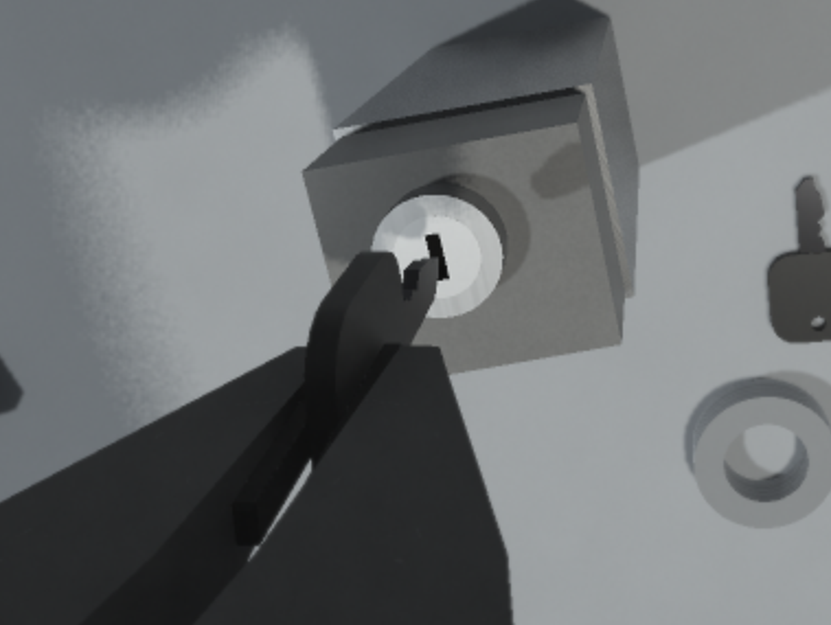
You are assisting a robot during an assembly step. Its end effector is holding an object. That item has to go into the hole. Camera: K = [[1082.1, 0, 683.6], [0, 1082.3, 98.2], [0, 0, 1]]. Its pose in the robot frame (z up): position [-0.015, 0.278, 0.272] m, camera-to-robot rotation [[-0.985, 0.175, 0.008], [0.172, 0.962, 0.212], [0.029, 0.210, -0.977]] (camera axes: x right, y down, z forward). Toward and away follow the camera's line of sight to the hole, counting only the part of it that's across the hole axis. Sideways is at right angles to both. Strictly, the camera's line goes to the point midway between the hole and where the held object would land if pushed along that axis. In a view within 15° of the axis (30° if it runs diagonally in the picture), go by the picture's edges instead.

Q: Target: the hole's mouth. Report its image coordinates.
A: (437, 257)
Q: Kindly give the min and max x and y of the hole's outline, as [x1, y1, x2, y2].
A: [424, 232, 449, 281]
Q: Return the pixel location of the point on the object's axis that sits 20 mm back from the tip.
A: (393, 330)
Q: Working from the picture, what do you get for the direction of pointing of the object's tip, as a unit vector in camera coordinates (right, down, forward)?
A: [0.00, -0.25, 0.97]
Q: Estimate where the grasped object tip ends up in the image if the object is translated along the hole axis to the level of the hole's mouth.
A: (450, 229)
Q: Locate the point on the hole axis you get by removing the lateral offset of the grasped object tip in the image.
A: (416, 295)
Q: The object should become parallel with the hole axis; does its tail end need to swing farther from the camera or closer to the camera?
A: closer
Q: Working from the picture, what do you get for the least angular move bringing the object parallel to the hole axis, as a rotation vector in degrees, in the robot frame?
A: [2, -2, 0]
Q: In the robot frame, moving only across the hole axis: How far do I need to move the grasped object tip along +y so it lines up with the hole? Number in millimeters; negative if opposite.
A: 4.0
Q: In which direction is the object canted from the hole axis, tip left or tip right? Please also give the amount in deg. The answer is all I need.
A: 0°
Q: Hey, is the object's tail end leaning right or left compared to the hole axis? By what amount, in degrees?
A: 0°
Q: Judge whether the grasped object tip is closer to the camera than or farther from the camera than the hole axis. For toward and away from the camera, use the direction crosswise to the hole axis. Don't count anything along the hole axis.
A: closer
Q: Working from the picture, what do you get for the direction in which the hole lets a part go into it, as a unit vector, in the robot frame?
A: [0.00, 0.00, -1.00]
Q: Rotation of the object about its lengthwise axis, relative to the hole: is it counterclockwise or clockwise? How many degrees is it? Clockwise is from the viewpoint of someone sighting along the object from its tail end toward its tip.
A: clockwise, 10°
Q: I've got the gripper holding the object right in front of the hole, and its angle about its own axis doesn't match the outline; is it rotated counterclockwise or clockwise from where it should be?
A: It's rotated 10° clockwise from where it should be.
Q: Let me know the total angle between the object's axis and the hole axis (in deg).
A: 3°
